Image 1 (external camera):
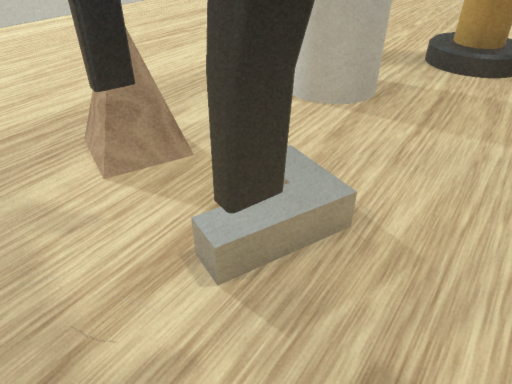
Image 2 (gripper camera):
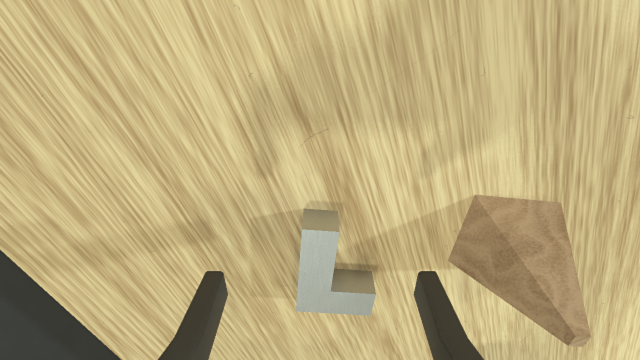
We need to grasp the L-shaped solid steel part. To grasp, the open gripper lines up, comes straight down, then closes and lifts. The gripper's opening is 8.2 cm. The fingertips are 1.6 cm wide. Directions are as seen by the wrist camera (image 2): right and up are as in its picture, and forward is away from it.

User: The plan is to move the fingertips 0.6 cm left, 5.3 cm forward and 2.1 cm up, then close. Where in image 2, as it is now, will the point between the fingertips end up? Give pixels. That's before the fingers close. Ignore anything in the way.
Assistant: [310, 220]

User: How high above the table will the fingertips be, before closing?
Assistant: 1.2 cm

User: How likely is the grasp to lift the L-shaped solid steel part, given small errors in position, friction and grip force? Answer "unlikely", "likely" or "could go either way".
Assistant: likely
